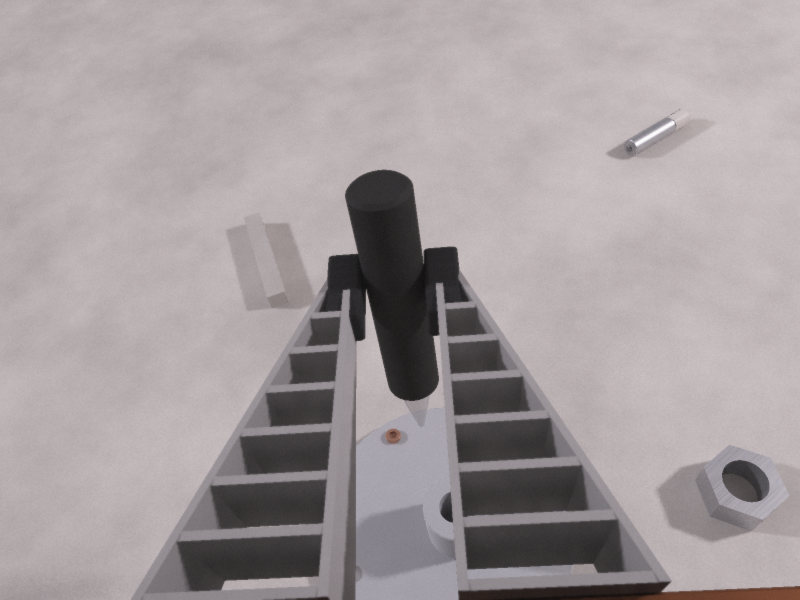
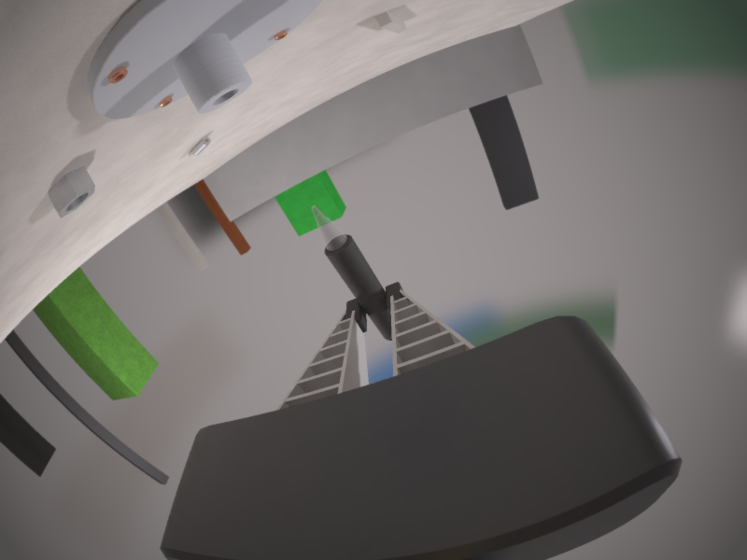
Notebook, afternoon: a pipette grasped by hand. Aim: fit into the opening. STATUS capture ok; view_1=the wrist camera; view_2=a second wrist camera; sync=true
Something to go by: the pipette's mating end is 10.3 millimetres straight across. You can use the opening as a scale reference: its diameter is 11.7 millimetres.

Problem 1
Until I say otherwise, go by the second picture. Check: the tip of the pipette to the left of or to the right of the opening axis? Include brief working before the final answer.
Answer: Leading end at [313, 206], opening at [225, 97]
Gap along the axis ≈ 57.4 mm
Pushed straight in, it lands at [244, 87]
Its miss has a component of 21.1 px to the right
Scale that way ≈ 2.61 px/mm
Offset = 21.1 / 2.61 = 8.1 mm
Answer: right
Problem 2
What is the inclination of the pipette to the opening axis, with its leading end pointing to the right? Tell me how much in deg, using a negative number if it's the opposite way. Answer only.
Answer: -3
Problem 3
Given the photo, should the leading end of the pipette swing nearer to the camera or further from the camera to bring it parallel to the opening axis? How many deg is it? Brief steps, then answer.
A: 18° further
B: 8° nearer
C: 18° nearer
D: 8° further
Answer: If it were straight, the pipette would be seen about 101° from end-on
It's seen about 109° from end-on
Its back end leans 109 - 101 = 8° further from the camera, so its leading end points nearer to the camera
Answer: D
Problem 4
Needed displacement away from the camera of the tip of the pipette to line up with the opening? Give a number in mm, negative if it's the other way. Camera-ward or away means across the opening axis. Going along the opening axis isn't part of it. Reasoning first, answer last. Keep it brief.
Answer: The second picture: leading end at [313, 206], opening at [225, 97]
The first picture: leading end at [421, 423], opening at [455, 506]
Let g be the gap along the axis, d the offset away from the second picture's camera, and s the offset to the right in the second picture
s ≈ 8.1 mm
In the second picture it looks 56.6 mm out along the axis: 0.98 g + 0.22 d - 0.01 s = 56.6
In the first picture it looks 24.4 mm out along the axis: 0.33 g + 0.88 d + 0.35 s = 24.4
Solving: g = 57.1 mm, d = 3.1 mm
Answer: -3.1
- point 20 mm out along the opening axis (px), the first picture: [452, 486]
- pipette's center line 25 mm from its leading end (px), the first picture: [411, 371]
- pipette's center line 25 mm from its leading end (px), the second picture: [342, 251]
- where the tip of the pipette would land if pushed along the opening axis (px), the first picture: [435, 493]
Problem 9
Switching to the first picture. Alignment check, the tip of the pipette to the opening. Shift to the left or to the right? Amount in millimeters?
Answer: 6.2 mm right
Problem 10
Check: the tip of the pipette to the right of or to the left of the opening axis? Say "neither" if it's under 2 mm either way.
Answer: left
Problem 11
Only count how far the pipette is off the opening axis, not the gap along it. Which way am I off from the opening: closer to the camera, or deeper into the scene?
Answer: Deeper into the scene.
